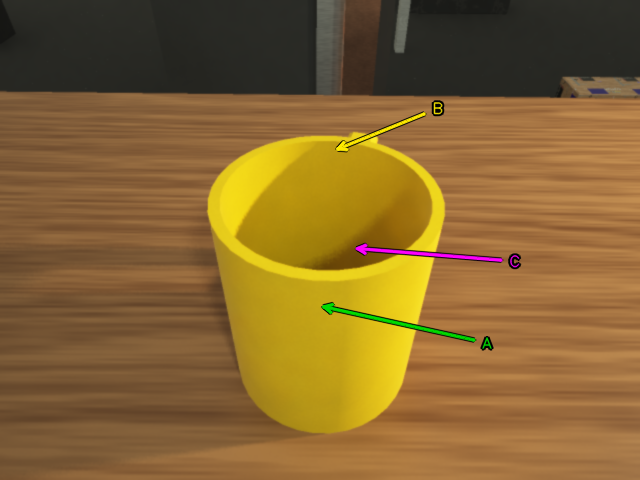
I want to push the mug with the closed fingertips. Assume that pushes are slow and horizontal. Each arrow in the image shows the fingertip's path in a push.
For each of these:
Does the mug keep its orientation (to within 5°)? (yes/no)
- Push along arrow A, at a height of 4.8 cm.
no
